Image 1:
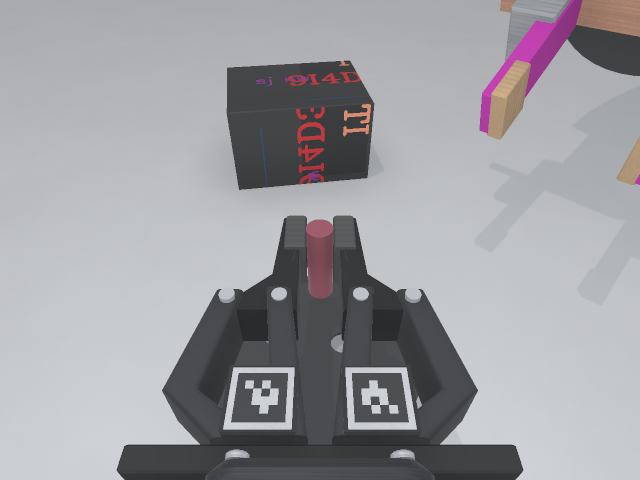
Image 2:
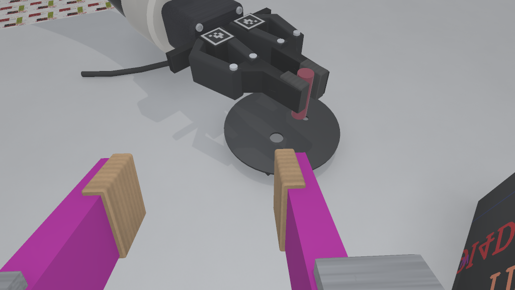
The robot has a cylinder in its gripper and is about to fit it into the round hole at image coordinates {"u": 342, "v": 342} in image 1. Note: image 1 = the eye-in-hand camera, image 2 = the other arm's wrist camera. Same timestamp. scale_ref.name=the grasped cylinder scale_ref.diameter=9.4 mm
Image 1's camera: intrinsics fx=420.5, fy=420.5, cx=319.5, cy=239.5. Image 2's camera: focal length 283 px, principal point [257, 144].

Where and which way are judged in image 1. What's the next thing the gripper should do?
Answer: Shift the cylinder 9.5 mm right and 8.8 mm closer to the camera. Then guide it straight in.
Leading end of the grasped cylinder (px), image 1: [320, 289]
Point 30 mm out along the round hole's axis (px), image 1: [345, 296]
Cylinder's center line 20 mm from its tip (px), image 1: [320, 253]
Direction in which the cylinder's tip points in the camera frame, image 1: [0.01, 0.73, 0.68]
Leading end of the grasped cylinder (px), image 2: [298, 114]
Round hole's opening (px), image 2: [276, 137]
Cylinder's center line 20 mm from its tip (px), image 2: [302, 89]
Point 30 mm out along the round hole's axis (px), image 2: [279, 105]
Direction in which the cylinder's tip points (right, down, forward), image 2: [-0.01, 0.64, 0.77]
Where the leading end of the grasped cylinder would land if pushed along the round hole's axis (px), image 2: [294, 137]
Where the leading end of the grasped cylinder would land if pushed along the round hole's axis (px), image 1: [320, 323]
